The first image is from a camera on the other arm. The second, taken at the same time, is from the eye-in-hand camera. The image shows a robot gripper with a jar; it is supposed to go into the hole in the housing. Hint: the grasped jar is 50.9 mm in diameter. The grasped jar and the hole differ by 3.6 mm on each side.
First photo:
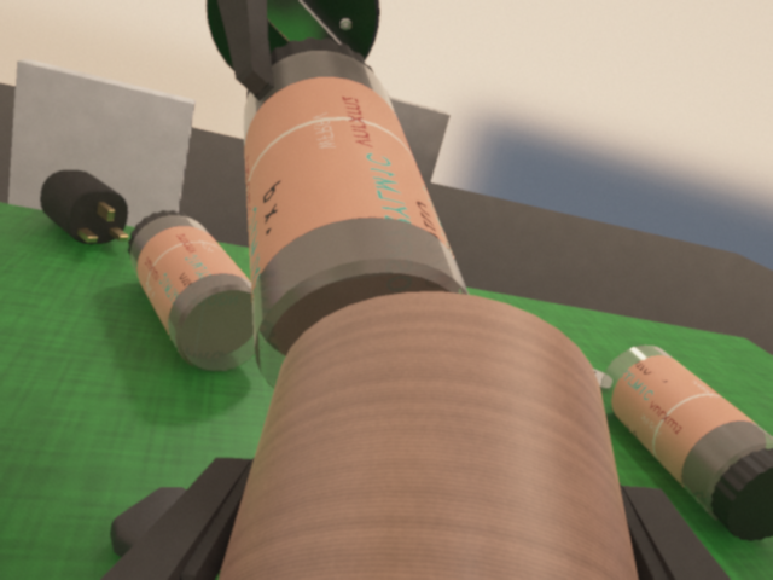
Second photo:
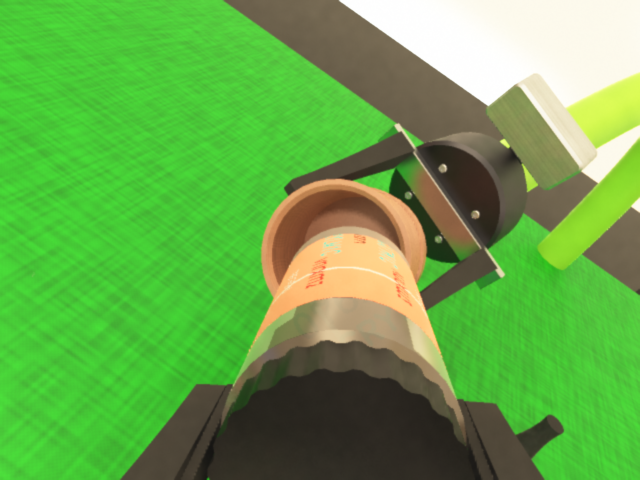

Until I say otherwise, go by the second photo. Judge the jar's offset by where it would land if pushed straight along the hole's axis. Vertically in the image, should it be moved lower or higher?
Higher
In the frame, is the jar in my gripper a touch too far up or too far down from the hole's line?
down
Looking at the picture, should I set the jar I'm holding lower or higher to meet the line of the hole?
higher
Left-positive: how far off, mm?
-10.2 mm
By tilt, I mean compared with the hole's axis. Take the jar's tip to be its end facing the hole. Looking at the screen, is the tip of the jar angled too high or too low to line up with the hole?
Too high
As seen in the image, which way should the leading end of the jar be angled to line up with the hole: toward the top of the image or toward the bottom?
bottom
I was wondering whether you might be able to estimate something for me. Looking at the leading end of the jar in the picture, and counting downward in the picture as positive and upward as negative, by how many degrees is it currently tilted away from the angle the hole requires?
-12.0°
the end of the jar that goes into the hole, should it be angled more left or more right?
right
